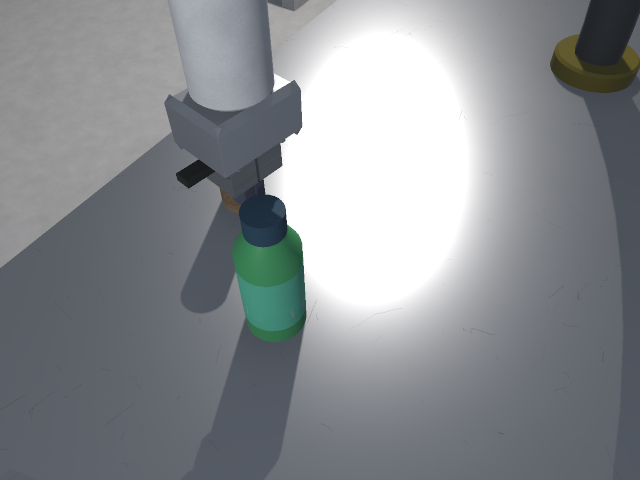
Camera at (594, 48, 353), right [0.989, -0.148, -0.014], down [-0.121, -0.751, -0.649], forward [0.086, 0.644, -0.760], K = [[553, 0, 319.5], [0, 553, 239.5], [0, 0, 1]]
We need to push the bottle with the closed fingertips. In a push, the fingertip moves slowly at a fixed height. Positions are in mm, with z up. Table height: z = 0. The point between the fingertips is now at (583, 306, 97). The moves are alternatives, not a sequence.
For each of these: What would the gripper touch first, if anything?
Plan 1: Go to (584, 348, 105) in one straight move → Nothing
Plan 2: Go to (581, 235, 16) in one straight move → The bottle
